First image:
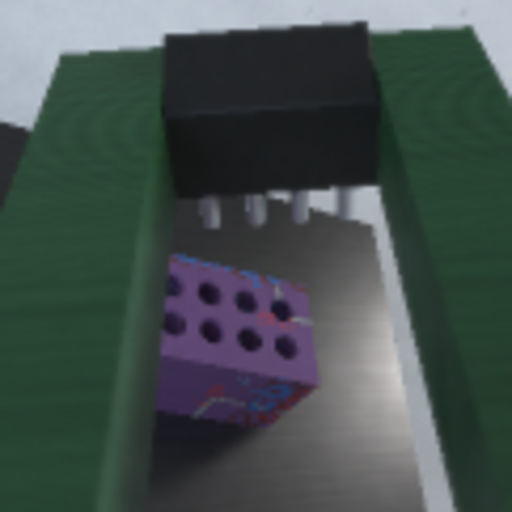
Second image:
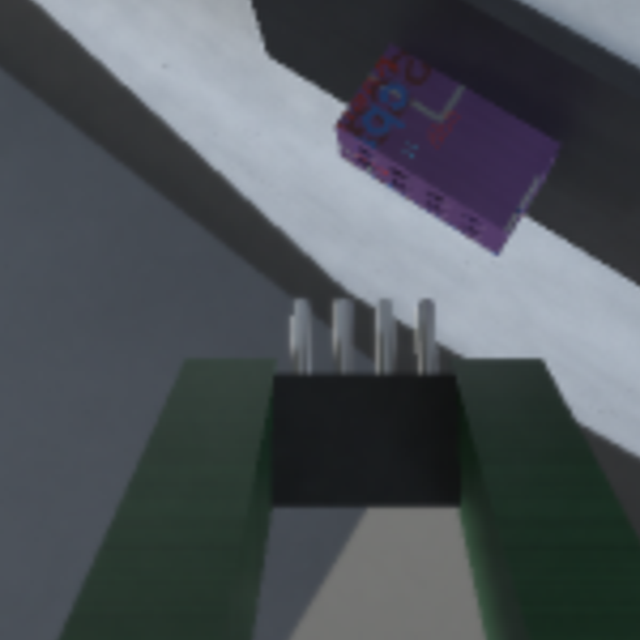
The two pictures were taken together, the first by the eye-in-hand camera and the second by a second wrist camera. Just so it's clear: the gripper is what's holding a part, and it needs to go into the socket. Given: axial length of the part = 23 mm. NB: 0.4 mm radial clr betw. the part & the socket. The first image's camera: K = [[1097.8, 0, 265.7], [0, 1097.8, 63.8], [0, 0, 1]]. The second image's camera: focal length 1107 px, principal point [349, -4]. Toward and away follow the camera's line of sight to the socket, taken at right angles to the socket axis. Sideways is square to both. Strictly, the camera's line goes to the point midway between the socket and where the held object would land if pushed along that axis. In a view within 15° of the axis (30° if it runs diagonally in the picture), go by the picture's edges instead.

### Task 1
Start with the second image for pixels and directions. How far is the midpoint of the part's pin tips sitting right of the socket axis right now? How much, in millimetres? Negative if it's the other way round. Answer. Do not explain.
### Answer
1.8

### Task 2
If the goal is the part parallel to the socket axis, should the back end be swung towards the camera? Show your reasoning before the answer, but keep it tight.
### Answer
If it were straight, the part would be seen about 84° from end-on
It's seen about 81° from end-on
Its back end leans 84 - 81 = 3° towards the camera, so its leading end points away from the camera
=> No

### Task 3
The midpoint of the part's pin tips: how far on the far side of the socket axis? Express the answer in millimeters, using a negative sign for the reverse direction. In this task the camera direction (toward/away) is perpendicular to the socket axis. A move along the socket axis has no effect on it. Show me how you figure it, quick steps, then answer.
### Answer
The second image: leading end at [363, 304], socket at [418, 192]
The first image: leading end at [277, 199], socket at [229, 315]
Let g be the gap along the axis, d the offset away from the second image's camera, and s the offset to the right in the second image
s ≈ 1.8 mm
In the second image it looks 15.2 mm out along the axis: 0.98 g + 0.22 d = 15.2
In the first image it looks -5.7 mm across the axis (down is positive): -0.59 d - 0.81 s = -5.7
Solving: g = 13.9 mm, d = 7.2 mm
=> 7.2

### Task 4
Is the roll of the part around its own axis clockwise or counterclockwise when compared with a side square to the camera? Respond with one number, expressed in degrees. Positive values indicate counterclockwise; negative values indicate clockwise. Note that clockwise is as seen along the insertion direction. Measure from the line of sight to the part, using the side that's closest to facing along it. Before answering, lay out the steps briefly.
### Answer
Across its leading end, its midline runs from [296, 304] to [431, 304]
Square to the camera, that would run from [296, 304] to [431, 303]
So it's rolled about 1° clockwise
=> -1

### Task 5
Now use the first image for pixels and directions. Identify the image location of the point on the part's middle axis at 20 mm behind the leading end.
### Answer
[269, 85]

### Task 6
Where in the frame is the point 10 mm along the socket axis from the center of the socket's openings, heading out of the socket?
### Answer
[272, 274]

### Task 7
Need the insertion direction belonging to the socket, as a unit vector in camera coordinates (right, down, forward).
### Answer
[-0.51, 0.61, 0.60]

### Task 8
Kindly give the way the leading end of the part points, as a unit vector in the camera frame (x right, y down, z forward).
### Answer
[0.05, 0.67, 0.74]

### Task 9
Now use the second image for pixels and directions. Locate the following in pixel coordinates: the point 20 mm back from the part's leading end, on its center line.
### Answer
[364, 479]

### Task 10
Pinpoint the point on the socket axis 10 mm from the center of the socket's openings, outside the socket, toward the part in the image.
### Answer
[373, 261]

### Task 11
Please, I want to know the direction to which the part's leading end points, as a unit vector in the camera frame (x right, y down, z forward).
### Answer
[0.00, -0.91, 0.41]

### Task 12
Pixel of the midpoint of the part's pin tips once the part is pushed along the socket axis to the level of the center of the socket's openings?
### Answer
[423, 210]

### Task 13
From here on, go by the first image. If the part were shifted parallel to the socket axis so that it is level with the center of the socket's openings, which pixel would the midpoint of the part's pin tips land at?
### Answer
[218, 260]

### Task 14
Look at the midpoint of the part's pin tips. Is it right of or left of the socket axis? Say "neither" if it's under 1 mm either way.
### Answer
Left

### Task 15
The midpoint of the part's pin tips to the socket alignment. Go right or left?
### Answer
Right
